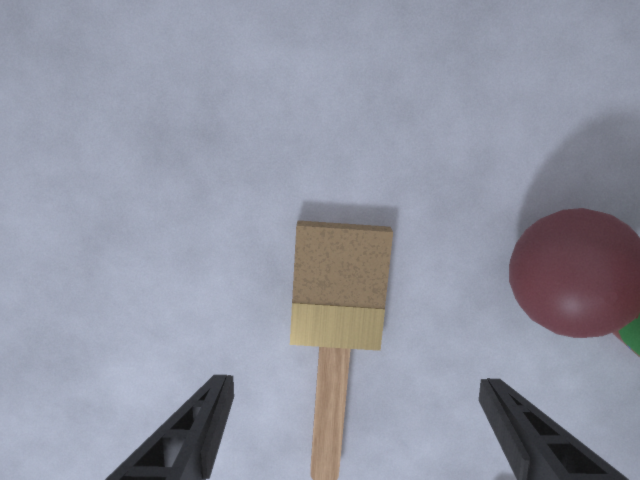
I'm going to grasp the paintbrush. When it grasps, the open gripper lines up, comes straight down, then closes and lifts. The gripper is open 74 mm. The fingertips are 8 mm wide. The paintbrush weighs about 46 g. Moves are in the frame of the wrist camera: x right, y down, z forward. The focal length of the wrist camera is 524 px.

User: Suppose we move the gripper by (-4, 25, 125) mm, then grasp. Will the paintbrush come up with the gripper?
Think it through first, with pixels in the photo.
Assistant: Open fingertips: (264, 368) and (401, 370)
Their height above the table: 34 mm
Way in: clear.
Between the pads: nothing. They close 21 mm short of it.
Answer: No.
